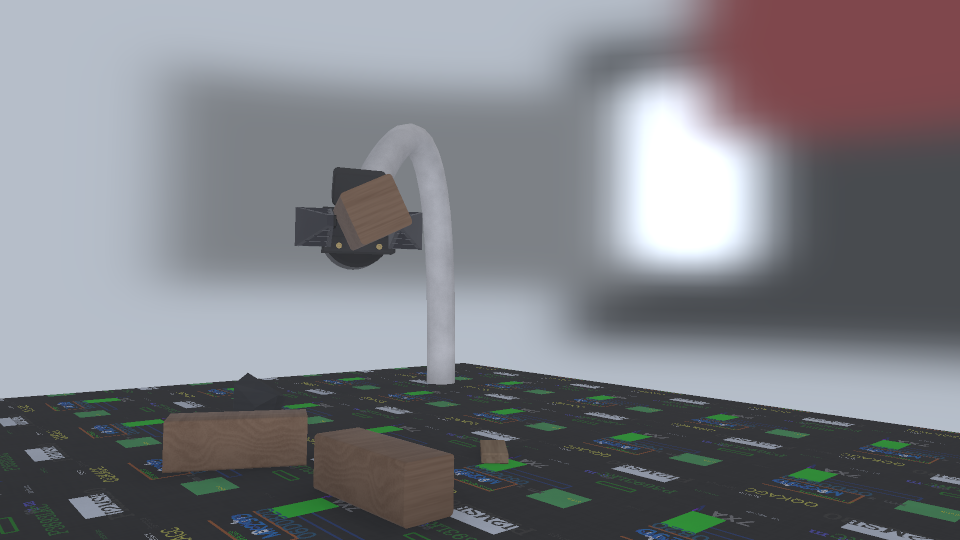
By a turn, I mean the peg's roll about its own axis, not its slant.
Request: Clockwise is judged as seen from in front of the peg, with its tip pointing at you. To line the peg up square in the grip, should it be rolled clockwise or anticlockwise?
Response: clockwise
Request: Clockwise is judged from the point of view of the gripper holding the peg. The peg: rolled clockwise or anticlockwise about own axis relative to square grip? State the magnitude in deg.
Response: clockwise, 26°
